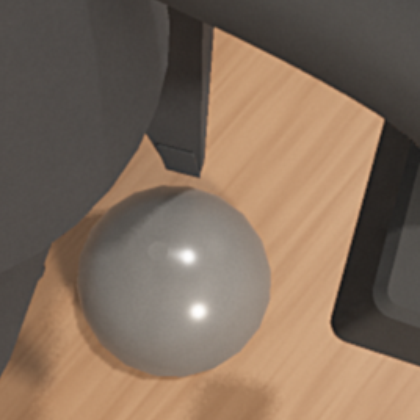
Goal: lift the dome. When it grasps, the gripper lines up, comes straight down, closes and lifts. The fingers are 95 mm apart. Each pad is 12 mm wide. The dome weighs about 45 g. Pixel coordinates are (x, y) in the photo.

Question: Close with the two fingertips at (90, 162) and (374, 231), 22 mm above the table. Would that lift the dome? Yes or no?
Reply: No
